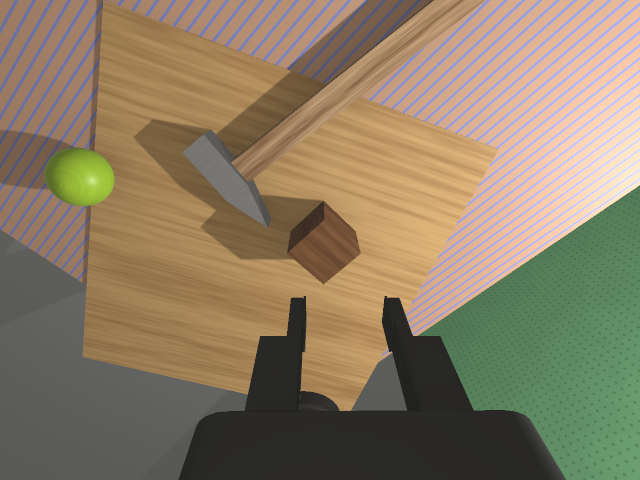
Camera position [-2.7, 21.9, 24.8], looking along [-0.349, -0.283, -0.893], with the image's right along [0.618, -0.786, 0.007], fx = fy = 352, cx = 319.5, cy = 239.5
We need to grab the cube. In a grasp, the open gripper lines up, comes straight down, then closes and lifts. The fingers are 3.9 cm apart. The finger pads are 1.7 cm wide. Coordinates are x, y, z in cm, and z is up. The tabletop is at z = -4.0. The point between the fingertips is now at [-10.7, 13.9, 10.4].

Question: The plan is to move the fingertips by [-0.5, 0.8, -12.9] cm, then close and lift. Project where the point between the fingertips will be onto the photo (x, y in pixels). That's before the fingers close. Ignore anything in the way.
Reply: [323, 211]

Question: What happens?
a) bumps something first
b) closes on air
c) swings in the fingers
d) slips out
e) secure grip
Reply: d
